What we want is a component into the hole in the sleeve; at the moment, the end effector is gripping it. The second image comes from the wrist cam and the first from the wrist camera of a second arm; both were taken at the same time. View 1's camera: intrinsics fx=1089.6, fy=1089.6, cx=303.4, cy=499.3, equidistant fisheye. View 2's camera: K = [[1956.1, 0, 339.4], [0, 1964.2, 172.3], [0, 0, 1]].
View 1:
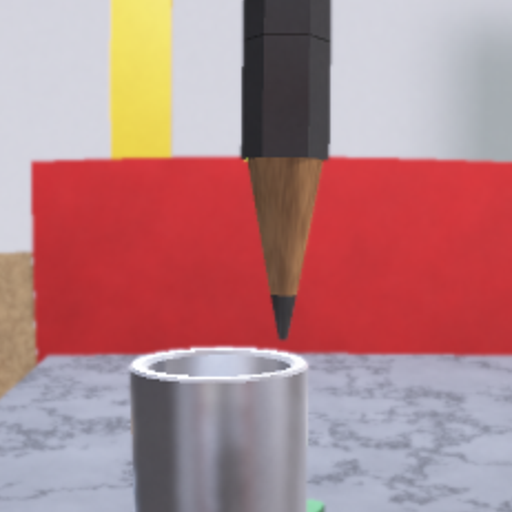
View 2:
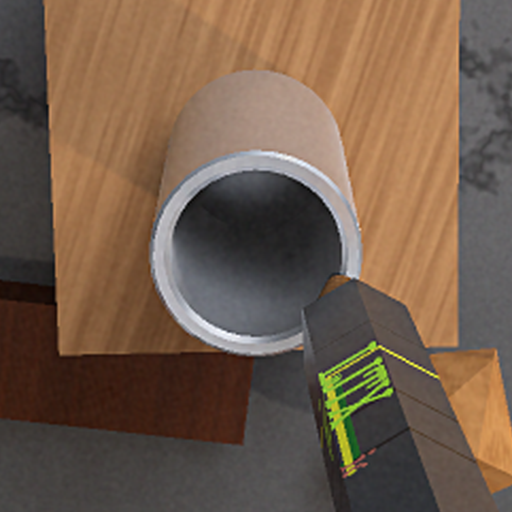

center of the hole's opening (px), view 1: [218, 362]
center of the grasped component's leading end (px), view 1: [282, 339]
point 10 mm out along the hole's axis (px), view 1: [218, 281]
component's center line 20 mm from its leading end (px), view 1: [284, 179]
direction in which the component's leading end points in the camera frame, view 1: [-0.01, 0.97, 0.24]
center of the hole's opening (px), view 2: [256, 255]
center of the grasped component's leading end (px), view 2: [335, 277]
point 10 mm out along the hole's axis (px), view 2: [256, 283]
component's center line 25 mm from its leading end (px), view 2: [357, 343]
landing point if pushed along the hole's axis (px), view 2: [334, 270]
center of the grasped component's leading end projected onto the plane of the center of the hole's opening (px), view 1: [282, 358]
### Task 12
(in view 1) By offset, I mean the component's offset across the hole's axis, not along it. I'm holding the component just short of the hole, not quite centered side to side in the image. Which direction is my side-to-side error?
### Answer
Rightward.
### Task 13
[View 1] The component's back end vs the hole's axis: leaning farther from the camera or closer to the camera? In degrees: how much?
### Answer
3° farther
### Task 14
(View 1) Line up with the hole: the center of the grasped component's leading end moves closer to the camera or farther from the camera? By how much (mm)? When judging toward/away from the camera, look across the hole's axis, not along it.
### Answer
2.3 mm closer
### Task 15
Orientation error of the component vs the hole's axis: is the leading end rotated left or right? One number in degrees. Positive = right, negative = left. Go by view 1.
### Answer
0
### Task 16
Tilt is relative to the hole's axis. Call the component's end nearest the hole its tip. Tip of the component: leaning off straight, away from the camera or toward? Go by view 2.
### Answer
Away
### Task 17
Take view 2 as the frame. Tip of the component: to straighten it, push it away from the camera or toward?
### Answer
Toward
